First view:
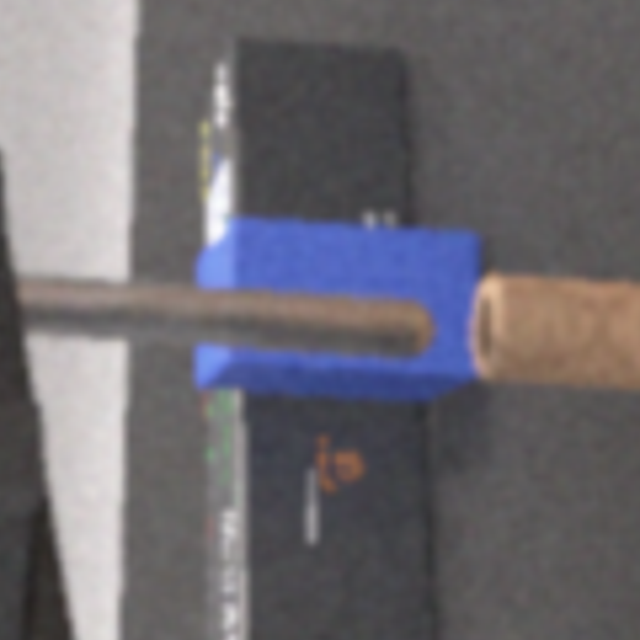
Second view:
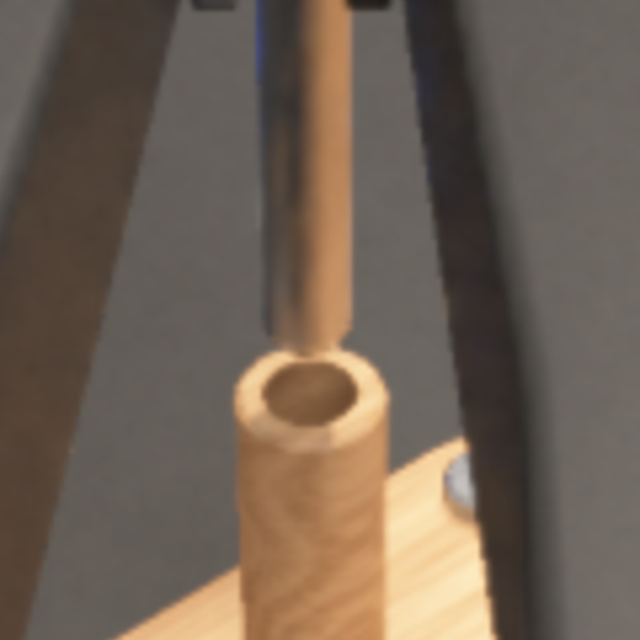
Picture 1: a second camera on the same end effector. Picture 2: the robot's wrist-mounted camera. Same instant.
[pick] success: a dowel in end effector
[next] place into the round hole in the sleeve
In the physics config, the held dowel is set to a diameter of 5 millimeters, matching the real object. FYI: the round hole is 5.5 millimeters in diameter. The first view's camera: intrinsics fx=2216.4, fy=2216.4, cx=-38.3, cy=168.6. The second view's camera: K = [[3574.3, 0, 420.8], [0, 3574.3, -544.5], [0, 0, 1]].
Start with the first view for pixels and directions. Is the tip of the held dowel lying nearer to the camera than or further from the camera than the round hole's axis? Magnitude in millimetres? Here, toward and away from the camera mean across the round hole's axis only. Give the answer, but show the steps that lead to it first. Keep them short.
The first view: leading end at (434, 331), round hole at (485, 327)
The second view: leading end at (307, 344), round hole at (310, 392)
Let g be the gap along the axis, d the offset away from the first view's camera, and s the offset downward in the first view
s ≈ 0.5 mm
In the first view it looks 4.0 mm out along the axis: 0.96 g + 0.26 d = 4.0
In the second view it looks -0.1 mm across the axis (right is positive): -0.49 d - 0.87 s = -0.1
Solving: g = 4.4 mm, d = -0.7 mm
Answer: nearer, 0.7 mm
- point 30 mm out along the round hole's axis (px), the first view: (119, 305)
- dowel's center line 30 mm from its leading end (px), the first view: (67, 307)
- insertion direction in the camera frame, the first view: [1.00, 0.06, 0.03]
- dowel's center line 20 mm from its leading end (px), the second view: (304, 56)
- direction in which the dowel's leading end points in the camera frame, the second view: [-0.01, 0.88, 0.47]
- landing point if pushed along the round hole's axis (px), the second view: (308, 403)
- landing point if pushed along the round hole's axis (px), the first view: (487, 334)
